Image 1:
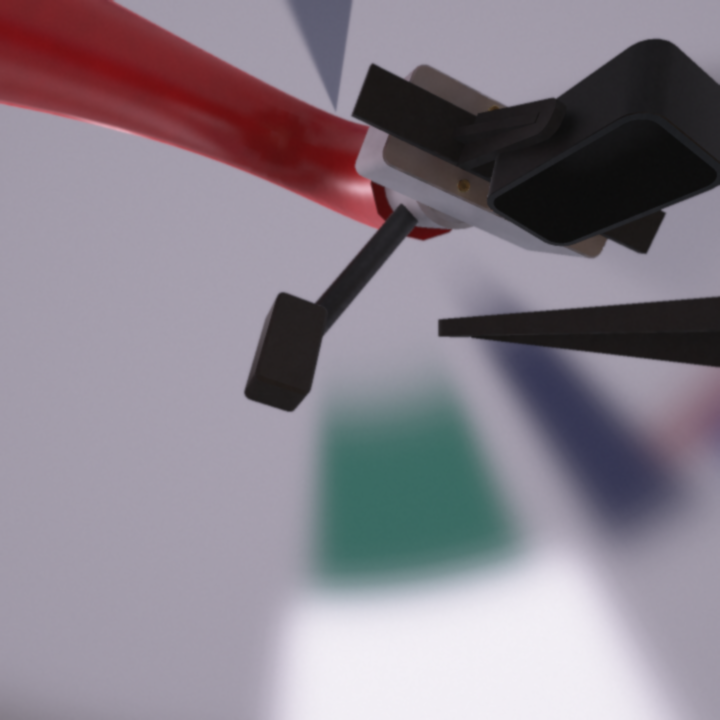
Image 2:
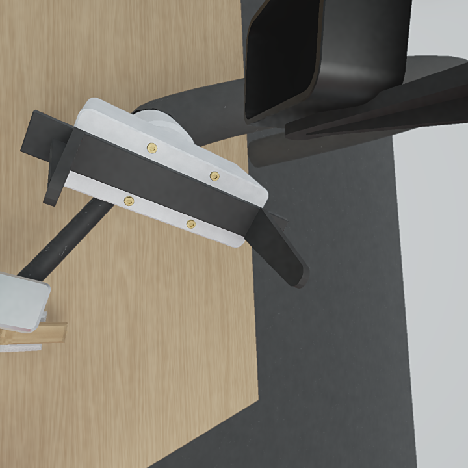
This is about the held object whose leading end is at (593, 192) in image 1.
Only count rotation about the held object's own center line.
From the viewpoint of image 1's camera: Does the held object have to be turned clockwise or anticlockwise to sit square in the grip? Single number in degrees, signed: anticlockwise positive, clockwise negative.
8.5

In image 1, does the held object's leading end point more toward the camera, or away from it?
toward
